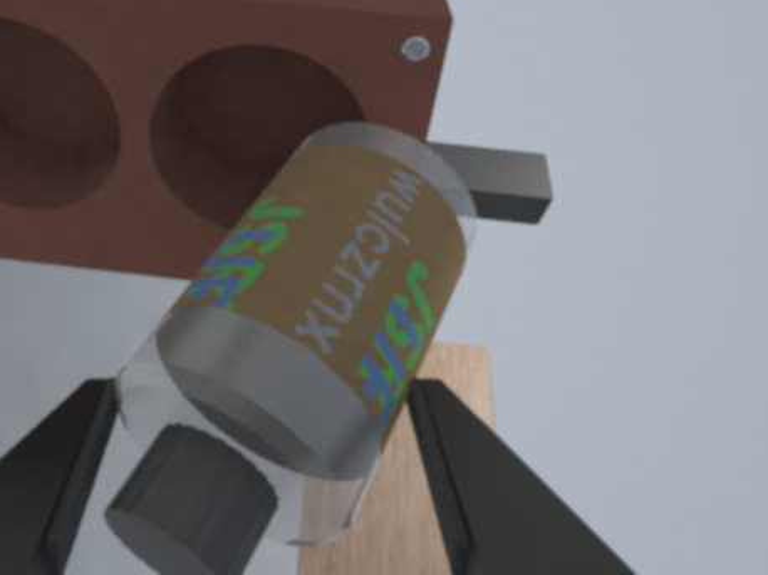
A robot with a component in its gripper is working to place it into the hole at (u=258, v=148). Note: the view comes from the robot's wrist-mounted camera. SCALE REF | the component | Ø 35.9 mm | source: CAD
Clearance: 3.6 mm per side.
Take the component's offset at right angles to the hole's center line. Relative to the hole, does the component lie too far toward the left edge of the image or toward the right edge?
It lies too far toward the right edge.
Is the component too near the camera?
No
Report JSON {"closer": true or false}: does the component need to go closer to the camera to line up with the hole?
{"closer": true}
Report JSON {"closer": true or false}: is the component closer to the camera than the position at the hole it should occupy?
{"closer": false}
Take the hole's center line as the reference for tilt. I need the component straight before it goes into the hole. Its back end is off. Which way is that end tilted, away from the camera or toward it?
Away from the camera.
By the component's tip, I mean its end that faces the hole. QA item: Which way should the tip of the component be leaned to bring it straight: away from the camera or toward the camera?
The tip should be leaned 9° away from the camera.
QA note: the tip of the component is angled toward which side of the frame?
Right
